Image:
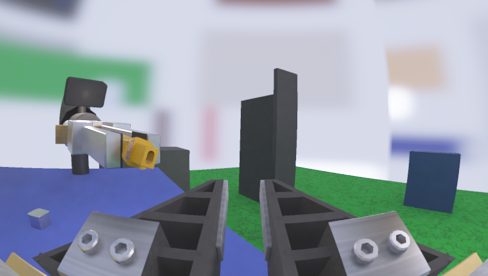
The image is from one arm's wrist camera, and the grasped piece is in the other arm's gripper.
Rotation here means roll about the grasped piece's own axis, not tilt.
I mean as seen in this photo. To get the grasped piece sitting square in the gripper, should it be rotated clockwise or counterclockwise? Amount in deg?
19° counterclockwise

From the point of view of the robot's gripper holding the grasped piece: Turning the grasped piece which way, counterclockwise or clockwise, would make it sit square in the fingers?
Clockwise

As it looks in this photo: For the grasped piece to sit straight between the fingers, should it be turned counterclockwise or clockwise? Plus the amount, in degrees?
19° counterclockwise
